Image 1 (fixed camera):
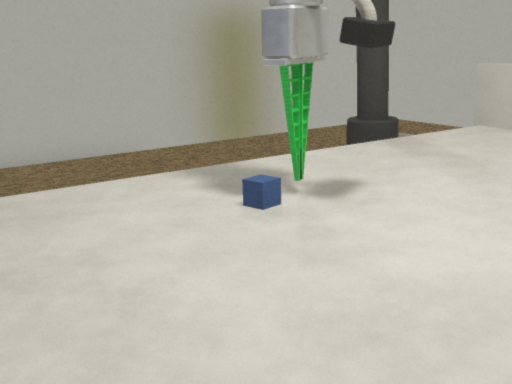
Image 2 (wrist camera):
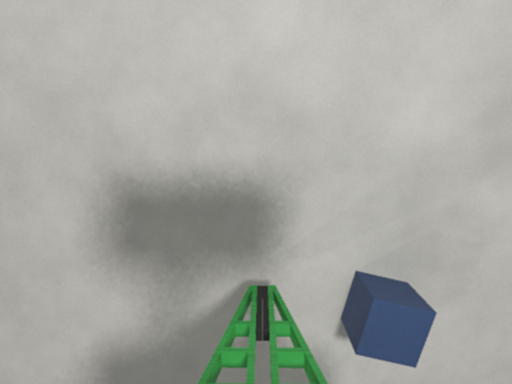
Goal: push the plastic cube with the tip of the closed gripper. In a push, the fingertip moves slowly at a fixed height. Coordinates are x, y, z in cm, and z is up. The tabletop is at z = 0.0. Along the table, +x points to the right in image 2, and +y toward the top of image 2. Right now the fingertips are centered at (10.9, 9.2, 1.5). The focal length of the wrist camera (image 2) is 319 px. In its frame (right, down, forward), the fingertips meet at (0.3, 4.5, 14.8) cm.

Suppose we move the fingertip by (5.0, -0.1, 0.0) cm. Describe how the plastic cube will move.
It slides, and turns clockwise by about 30° (seen from above).

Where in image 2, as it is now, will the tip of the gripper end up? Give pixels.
(370, 292)

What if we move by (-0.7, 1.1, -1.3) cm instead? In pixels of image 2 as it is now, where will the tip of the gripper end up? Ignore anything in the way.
(248, 256)

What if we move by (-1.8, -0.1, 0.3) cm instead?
(223, 296)

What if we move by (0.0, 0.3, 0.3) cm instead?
(262, 286)

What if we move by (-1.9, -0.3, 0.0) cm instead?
(222, 294)
